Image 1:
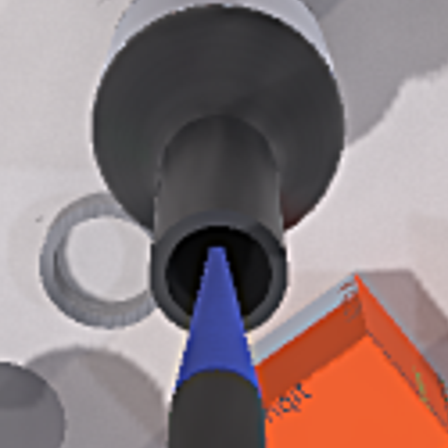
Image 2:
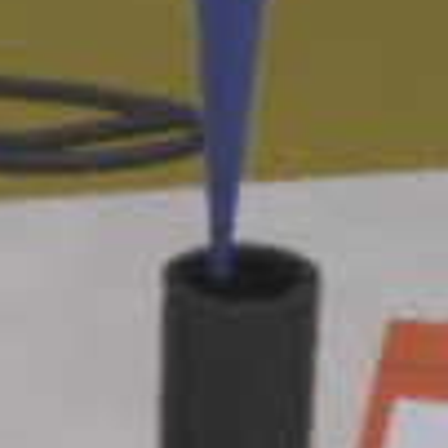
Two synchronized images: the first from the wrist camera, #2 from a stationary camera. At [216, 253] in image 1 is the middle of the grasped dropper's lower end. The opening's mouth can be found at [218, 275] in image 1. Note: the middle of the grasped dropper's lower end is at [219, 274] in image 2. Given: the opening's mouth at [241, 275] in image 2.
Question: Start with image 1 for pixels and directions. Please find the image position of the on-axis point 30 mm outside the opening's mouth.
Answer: [218, 354]
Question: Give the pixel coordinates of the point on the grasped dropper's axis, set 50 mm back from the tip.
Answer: [216, 394]
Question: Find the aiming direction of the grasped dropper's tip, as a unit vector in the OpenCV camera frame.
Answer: [0.00, -0.55, 0.84]
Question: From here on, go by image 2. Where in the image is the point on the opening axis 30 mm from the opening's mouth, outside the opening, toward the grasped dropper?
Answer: [250, 71]
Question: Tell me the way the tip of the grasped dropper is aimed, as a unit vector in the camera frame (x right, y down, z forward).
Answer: [0.04, 0.84, 0.54]
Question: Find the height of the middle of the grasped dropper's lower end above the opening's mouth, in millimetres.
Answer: 1.6 mm
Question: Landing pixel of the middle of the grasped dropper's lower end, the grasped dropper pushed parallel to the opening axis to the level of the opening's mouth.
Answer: [219, 285]
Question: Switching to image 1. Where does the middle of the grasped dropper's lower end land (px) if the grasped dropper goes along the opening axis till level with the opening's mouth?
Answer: [216, 249]
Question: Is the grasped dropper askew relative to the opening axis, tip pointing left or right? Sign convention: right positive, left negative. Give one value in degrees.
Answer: 0
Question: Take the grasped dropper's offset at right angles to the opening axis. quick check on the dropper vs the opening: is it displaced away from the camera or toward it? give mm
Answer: toward the camera, 4.4 mm
